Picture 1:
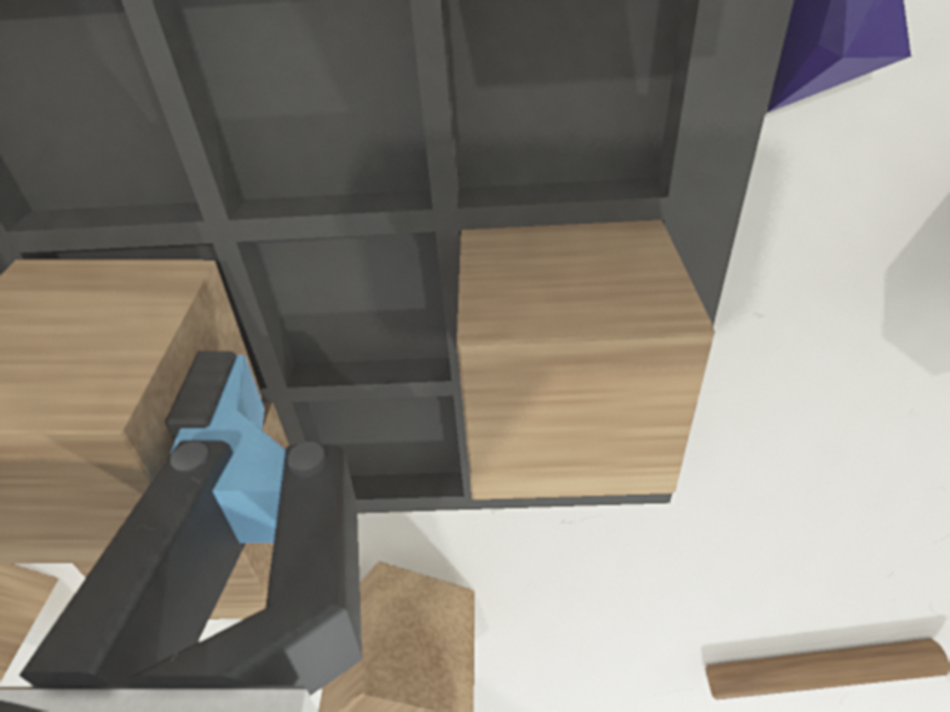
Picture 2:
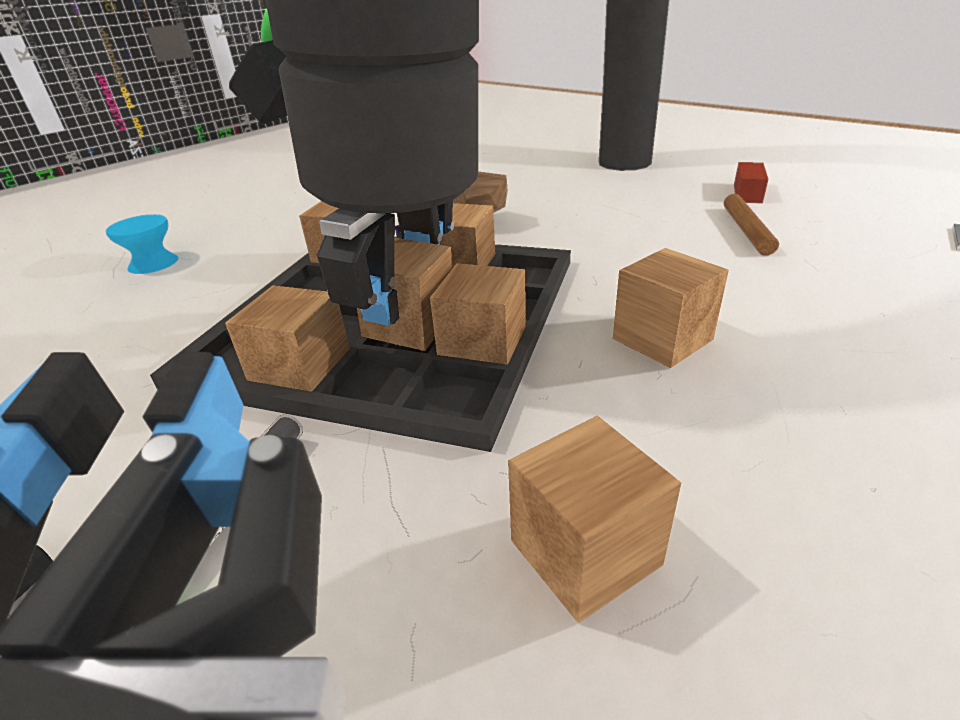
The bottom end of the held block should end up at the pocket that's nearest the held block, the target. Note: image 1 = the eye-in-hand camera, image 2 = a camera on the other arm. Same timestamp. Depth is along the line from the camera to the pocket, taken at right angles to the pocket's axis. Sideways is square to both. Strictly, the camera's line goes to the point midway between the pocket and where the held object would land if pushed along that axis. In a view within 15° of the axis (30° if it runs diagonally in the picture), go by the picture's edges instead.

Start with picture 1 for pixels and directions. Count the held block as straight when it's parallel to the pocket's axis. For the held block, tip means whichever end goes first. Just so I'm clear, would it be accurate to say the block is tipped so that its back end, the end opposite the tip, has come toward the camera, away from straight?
No
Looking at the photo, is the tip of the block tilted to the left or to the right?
To the left.
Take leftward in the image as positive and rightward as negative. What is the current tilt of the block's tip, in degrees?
2°
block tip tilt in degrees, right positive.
-2
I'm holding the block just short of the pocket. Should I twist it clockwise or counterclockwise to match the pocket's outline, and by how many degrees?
Counterclockwise, 3 degrees.
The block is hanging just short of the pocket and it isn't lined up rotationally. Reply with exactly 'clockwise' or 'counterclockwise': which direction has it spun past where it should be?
clockwise
